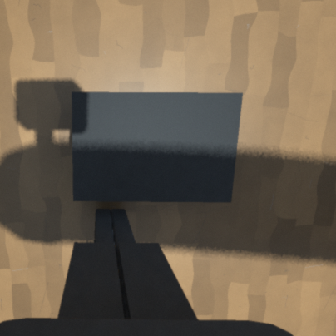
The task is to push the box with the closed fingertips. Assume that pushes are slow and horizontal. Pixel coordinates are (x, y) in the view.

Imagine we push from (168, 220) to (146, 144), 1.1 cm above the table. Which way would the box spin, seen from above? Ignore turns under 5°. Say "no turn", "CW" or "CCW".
no turn
